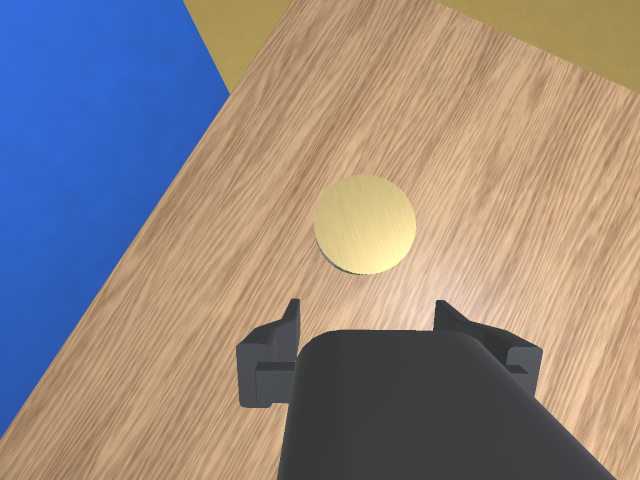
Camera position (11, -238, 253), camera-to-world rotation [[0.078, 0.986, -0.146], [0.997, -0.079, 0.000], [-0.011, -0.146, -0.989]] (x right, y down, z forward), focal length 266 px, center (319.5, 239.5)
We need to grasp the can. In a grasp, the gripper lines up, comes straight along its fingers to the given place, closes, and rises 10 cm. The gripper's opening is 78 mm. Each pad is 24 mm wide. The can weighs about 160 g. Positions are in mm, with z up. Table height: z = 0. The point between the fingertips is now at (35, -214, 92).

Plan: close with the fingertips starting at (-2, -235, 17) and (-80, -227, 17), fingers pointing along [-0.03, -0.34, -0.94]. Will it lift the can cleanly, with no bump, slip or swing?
No.
